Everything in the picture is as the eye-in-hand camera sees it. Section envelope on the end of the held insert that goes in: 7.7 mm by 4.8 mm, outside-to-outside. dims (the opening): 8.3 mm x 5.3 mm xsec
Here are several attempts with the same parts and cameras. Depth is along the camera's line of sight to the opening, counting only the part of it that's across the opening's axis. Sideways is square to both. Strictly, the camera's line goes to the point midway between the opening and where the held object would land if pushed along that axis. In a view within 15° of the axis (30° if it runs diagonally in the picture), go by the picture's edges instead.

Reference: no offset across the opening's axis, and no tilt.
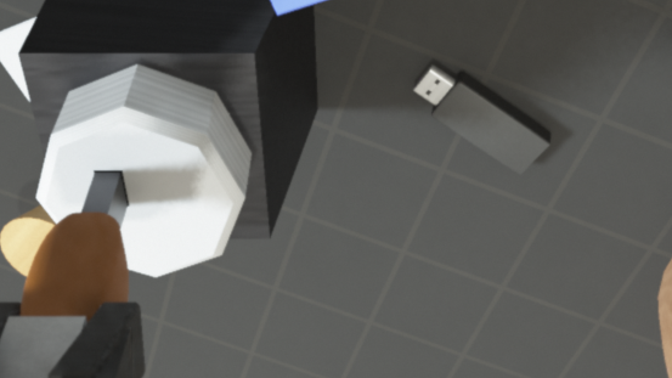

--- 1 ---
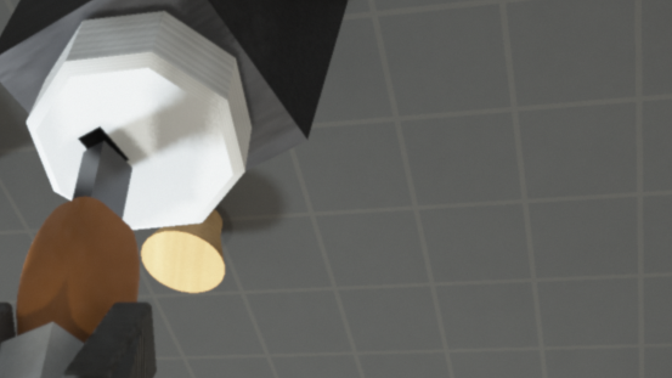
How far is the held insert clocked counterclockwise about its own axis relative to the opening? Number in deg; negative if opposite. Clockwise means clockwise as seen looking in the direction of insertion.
1

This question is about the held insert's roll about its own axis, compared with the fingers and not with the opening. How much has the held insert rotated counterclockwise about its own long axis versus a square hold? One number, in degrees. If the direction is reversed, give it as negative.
31

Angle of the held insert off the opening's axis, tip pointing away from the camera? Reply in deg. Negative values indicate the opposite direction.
-10
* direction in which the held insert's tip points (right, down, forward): [0.00, -0.81, 0.59]

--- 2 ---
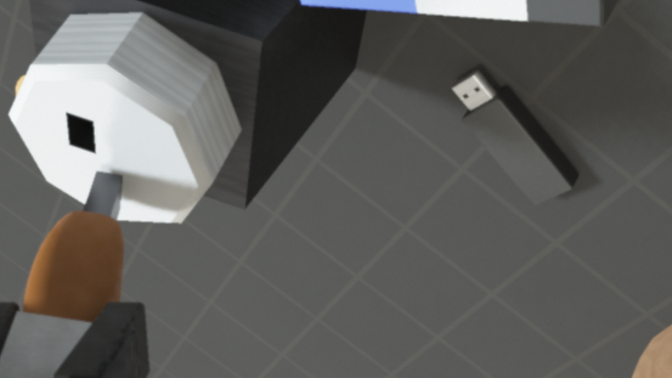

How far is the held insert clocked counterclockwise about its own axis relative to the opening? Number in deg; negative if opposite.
-1

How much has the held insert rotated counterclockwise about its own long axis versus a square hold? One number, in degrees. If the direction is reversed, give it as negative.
-13

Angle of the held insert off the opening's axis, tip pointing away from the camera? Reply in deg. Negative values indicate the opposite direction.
16
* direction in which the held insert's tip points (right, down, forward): [0.00, -0.68, 0.73]

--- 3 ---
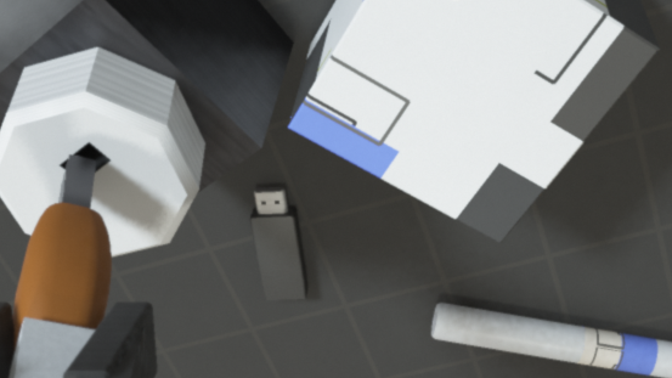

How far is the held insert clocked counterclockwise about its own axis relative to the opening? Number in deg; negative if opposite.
29

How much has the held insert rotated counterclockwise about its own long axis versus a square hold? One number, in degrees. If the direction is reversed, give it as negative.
-23

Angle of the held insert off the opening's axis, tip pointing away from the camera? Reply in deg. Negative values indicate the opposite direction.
-2
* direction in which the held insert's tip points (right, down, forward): [-0.10, -0.75, 0.65]

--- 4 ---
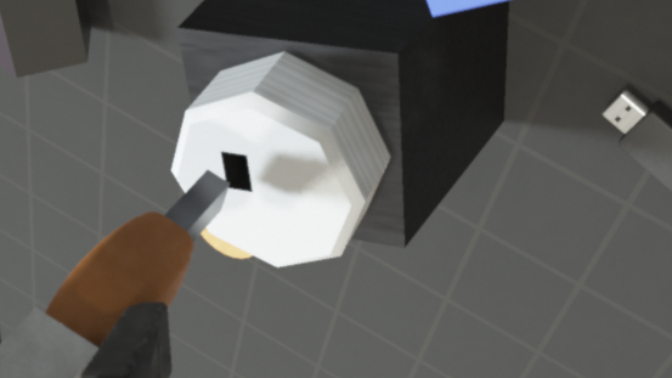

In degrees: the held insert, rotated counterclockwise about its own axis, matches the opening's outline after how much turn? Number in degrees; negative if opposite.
25

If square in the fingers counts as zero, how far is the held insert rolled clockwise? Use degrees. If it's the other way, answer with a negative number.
20

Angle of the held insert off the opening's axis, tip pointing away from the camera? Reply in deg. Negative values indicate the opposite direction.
-8
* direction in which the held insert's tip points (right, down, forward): [0.45, -0.67, 0.60]

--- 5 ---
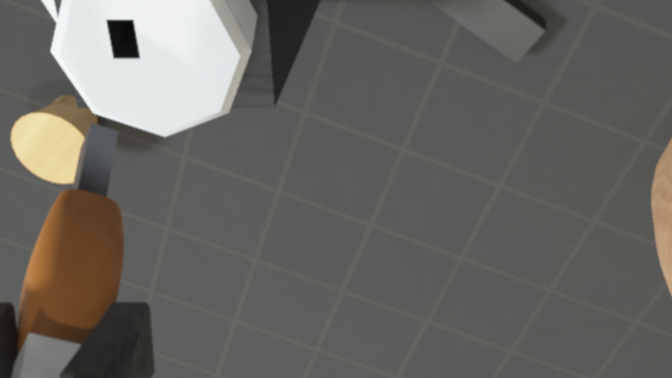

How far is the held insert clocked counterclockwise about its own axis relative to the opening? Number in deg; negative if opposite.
-27

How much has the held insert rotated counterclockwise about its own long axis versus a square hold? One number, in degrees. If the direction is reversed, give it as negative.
-27

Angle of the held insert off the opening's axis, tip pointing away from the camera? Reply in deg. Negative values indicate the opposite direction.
-17
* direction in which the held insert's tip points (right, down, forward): [0.03, -0.88, 0.47]

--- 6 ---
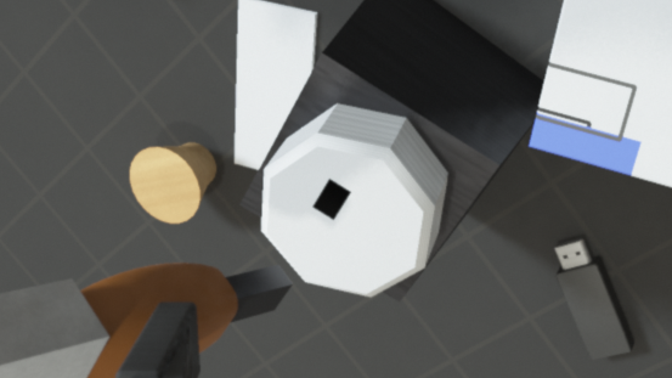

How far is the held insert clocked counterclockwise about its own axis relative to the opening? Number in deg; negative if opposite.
-3

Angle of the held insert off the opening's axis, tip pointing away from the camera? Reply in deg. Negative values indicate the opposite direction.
0
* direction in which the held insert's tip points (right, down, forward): [0.66, -0.21, 0.72]

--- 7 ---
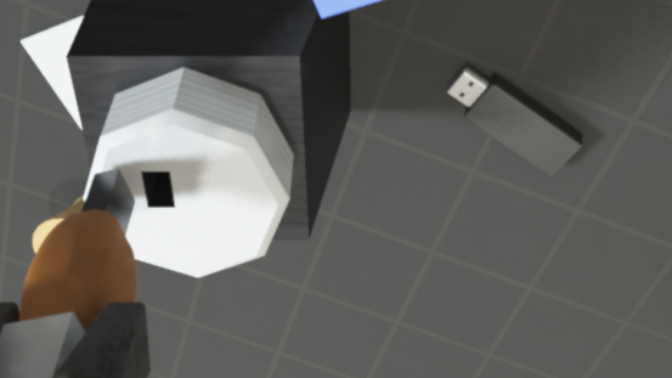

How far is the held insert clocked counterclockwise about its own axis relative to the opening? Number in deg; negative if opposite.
14

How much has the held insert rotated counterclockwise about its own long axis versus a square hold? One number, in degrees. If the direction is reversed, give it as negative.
14

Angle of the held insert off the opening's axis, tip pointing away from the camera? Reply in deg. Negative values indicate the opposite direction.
-1
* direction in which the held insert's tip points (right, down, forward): [0.01, -0.69, 0.72]
